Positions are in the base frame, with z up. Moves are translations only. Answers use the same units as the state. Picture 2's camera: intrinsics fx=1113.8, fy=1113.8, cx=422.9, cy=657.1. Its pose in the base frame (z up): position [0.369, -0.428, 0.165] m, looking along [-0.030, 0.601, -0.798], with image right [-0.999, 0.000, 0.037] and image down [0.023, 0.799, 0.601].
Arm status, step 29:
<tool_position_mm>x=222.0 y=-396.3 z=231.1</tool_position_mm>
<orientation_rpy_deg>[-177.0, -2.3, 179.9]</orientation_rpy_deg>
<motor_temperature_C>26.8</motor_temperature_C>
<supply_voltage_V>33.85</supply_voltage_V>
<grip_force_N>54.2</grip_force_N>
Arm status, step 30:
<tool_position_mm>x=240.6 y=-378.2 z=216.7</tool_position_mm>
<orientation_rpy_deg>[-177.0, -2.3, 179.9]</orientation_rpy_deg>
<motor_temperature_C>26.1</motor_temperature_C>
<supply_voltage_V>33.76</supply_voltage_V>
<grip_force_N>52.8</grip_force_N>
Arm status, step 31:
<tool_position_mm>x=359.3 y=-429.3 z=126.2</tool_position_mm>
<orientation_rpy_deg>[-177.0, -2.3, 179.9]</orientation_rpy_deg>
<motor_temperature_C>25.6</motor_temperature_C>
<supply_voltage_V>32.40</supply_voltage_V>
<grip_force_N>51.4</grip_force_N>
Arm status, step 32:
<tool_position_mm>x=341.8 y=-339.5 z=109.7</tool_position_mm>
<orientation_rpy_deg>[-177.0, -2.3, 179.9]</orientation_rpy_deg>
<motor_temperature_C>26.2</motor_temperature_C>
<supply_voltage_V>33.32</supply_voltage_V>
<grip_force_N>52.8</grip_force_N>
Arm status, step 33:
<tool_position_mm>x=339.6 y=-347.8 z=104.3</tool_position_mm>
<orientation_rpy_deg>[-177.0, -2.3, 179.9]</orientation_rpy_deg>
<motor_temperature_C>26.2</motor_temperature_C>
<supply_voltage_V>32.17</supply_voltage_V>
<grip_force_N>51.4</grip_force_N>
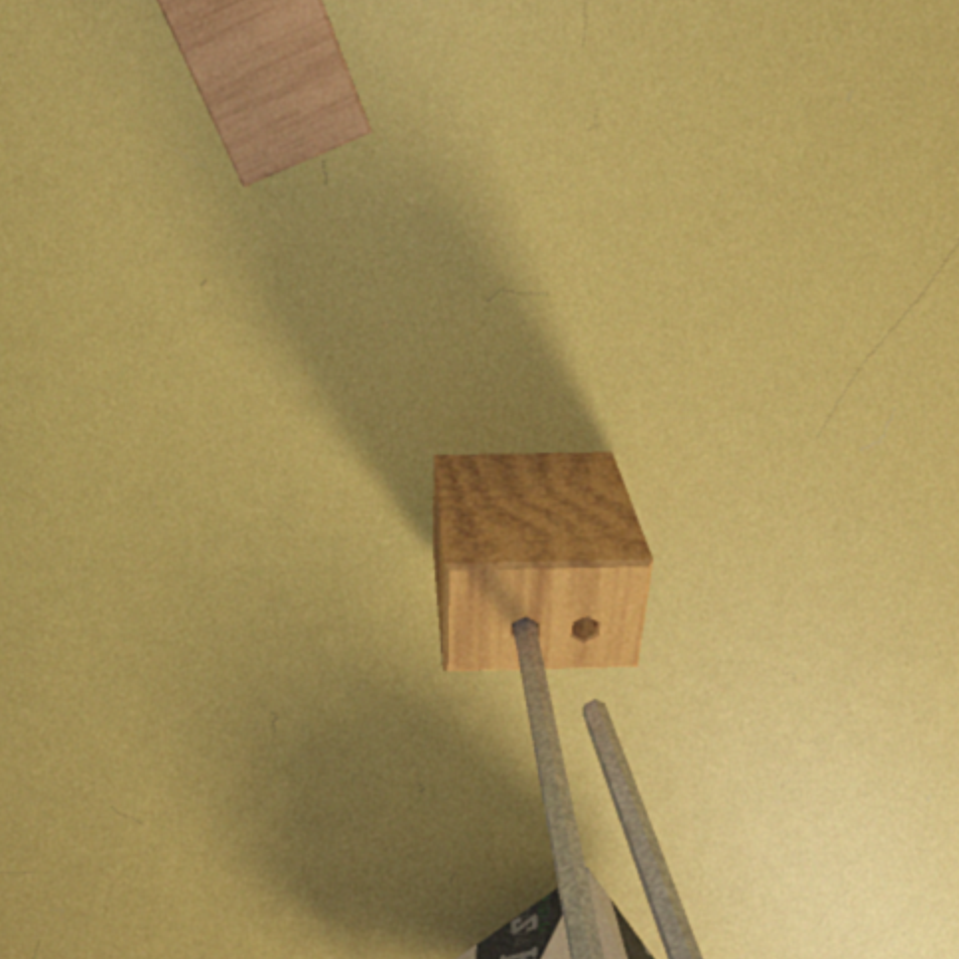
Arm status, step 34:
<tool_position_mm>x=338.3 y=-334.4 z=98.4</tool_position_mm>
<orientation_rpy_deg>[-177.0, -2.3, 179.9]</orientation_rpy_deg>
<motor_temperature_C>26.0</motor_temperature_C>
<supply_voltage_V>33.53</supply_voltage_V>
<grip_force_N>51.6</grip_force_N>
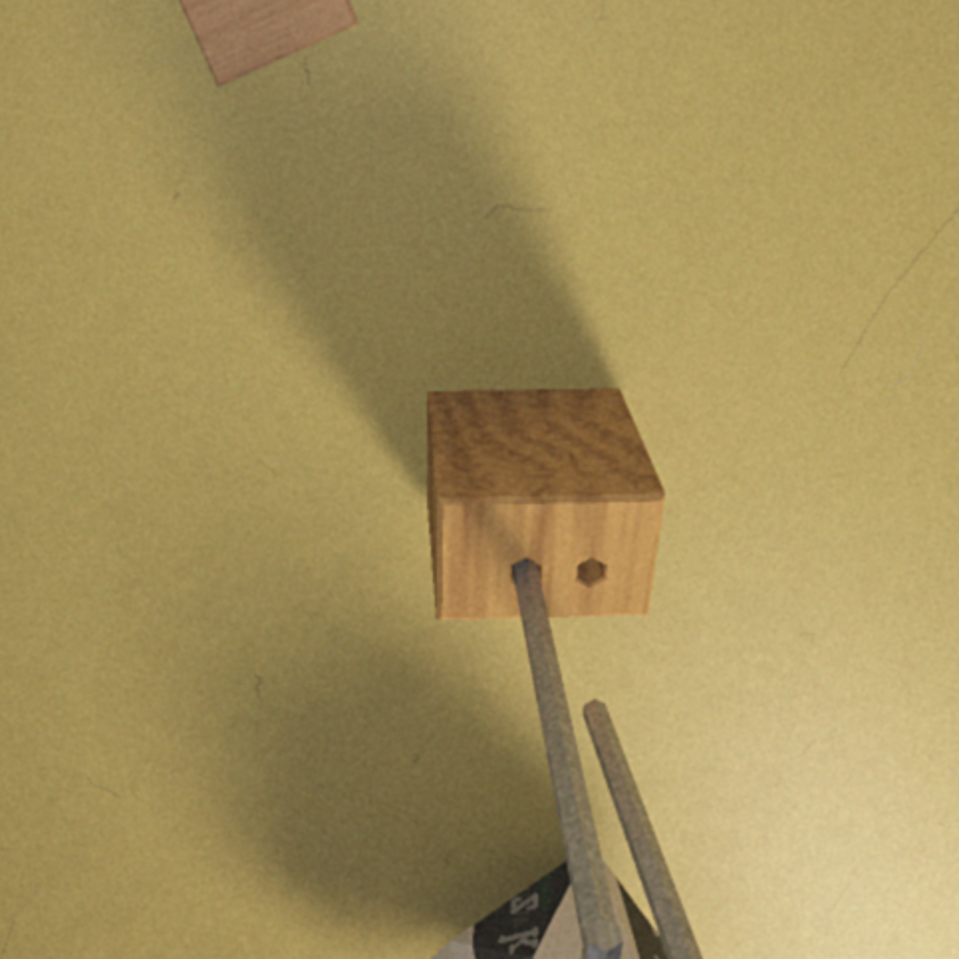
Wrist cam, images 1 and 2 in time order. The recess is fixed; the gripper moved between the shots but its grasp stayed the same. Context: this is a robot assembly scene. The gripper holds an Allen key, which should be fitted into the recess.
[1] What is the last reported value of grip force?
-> 51.6 N
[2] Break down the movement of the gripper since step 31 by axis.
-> x=-21.0 y=94.9 z=-27.8
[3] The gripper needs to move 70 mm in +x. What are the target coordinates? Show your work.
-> Now at x=338.3 y=-334.4 z=98.4
Move by x=70.0 y=0.0 z=0.0
x: 338.3 + 70.0 = 408.3
y: -334.4 + 0.0 = -334.4
z: 98.4 + 0.0 = 98.4
Answer: x=408.3 y=-334.4 z=98.4
